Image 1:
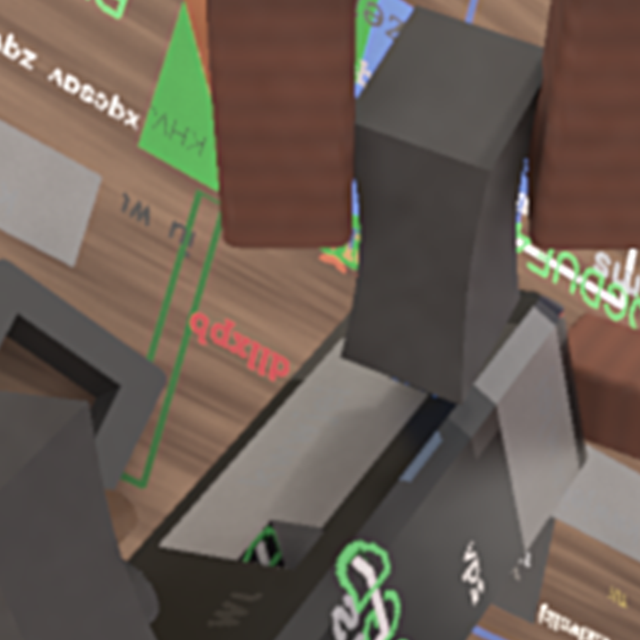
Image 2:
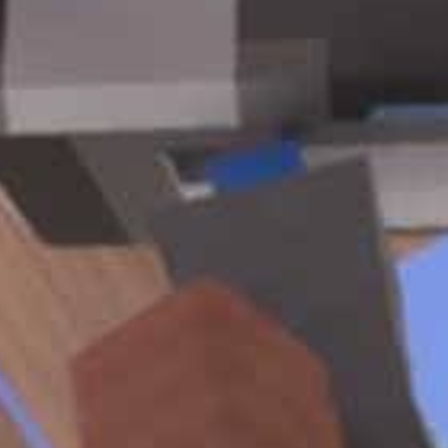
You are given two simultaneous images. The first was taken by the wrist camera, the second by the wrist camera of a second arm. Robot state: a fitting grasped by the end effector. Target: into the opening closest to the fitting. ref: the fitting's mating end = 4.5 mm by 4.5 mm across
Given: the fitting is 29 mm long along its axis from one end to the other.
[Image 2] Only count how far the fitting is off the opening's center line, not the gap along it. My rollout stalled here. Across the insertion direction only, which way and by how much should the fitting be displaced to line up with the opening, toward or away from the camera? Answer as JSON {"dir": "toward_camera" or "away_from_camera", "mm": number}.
{"dir": "away_from_camera", "mm": 1.8}

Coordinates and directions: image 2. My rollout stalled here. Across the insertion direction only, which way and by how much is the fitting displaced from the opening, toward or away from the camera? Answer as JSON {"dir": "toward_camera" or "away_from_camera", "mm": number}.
{"dir": "toward_camera", "mm": 1.8}

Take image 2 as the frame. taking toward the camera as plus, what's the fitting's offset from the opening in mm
+1.8 mm

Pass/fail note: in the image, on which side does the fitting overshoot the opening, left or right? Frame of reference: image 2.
Right

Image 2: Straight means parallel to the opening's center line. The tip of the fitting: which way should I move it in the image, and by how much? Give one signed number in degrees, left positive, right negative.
-9.8°

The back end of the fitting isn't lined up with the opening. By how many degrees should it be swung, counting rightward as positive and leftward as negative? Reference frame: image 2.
-9.8°

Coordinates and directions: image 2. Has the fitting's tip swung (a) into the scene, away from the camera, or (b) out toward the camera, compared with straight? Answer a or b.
a

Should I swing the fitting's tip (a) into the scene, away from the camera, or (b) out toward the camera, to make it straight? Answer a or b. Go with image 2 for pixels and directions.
b

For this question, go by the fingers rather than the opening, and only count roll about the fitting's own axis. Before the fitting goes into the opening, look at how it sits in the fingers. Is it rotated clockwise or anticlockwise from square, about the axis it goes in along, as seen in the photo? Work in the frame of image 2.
It's rotated clockwise from square.

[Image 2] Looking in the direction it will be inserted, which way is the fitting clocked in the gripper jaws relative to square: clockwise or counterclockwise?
Clockwise
